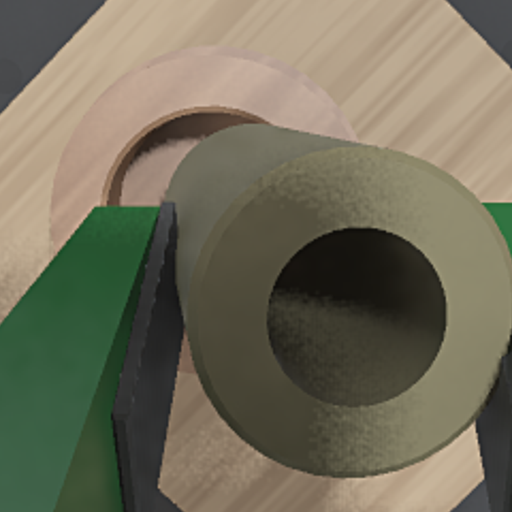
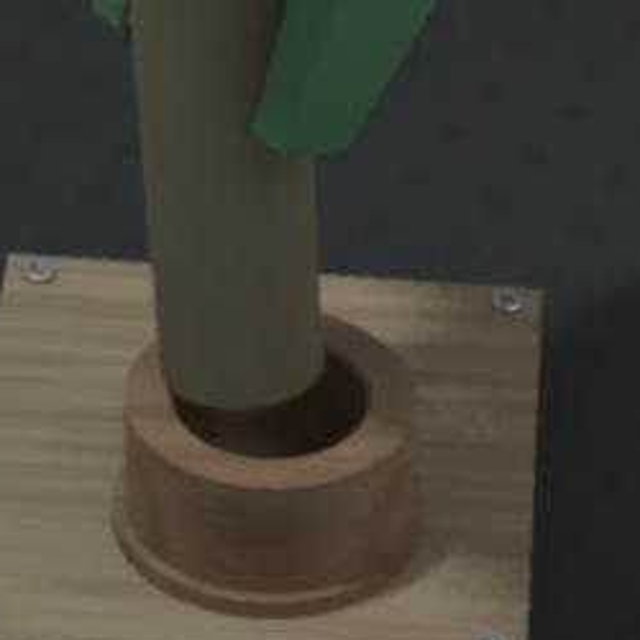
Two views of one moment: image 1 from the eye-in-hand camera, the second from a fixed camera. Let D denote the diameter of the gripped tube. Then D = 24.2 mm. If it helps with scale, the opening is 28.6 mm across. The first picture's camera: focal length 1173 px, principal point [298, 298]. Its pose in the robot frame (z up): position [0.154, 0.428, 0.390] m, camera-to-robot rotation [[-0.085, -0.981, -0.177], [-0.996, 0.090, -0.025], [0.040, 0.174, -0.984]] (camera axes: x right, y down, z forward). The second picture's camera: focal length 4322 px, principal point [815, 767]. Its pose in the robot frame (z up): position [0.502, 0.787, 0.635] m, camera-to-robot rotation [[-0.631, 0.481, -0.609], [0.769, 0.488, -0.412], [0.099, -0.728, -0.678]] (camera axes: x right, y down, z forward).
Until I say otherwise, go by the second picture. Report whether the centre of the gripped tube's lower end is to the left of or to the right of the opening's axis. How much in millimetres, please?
4.4 mm left

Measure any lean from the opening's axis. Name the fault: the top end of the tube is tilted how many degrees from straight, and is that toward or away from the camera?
4 degrees away from the camera

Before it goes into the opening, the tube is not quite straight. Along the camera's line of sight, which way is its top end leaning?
Away from the camera

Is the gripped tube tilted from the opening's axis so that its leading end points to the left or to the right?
Right

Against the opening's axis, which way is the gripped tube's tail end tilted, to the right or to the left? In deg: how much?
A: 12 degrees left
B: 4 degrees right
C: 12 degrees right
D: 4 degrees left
D

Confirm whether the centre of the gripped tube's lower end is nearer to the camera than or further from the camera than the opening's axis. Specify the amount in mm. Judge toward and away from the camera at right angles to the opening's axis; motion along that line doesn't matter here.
3.9 mm further

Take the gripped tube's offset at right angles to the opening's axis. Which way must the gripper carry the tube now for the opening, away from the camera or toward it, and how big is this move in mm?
Toward the camera, 3.9 mm.

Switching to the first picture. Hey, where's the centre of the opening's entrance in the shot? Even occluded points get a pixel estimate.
[212, 219]

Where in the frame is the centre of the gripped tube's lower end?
[255, 215]

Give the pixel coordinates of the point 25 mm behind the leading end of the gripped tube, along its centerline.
[277, 237]

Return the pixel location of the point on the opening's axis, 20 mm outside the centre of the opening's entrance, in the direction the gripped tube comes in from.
[206, 237]

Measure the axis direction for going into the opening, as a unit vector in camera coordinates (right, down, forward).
[-0.04, -0.17, 0.98]

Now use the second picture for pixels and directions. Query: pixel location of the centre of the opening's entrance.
[270, 395]

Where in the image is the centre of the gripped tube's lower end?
[241, 362]

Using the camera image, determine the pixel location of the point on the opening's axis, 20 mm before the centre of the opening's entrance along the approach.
[272, 287]

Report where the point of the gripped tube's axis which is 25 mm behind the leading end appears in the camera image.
[231, 218]

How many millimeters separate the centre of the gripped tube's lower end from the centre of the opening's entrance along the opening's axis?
3.0 mm

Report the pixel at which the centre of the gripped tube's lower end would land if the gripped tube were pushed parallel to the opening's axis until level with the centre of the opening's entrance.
[241, 378]

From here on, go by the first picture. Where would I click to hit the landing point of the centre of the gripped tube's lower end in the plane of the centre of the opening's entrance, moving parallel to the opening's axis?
[255, 213]
